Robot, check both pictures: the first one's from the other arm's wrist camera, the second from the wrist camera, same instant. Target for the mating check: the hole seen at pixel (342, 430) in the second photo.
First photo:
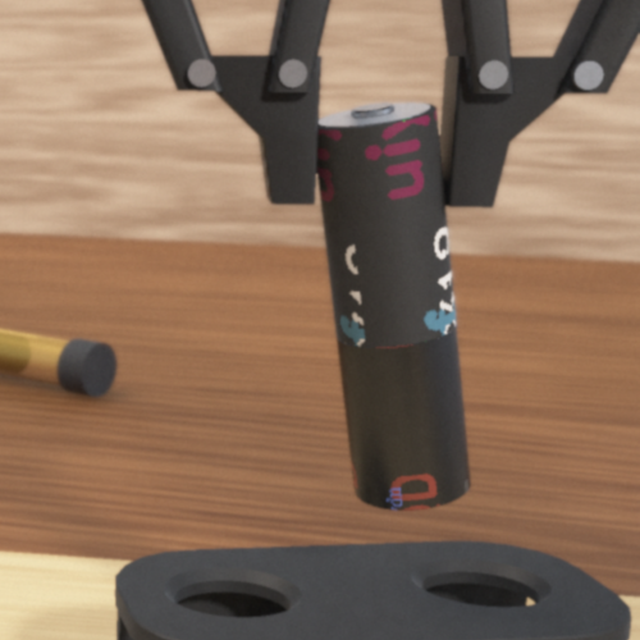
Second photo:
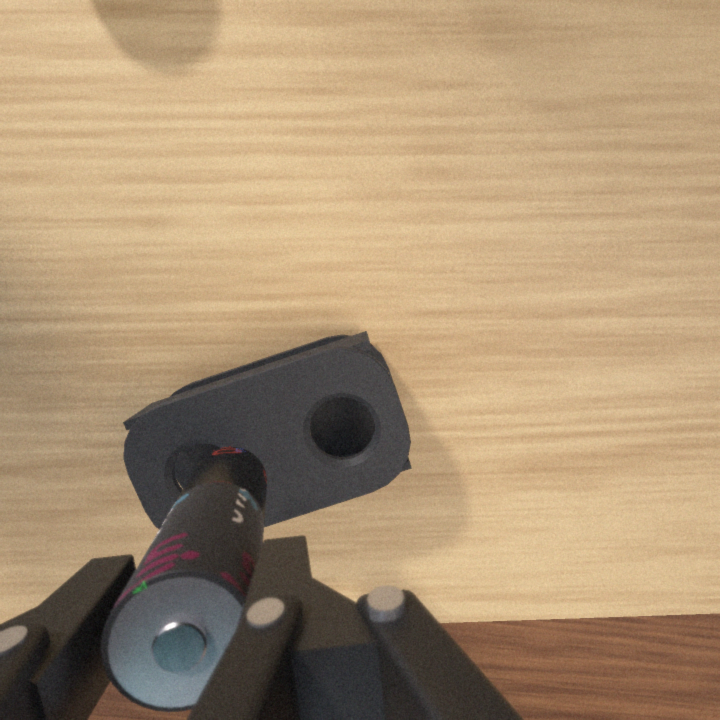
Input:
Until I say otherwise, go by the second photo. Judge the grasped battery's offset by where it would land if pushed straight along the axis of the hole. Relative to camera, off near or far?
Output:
Far
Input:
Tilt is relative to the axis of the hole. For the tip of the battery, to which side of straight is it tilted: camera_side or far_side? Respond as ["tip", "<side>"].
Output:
["tip", "far_side"]
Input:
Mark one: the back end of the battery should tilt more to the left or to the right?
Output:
left
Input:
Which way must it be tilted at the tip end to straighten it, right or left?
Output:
right
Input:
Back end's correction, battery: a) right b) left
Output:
b
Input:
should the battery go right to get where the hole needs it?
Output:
yes
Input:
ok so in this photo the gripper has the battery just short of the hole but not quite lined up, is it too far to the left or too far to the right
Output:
too far to the left
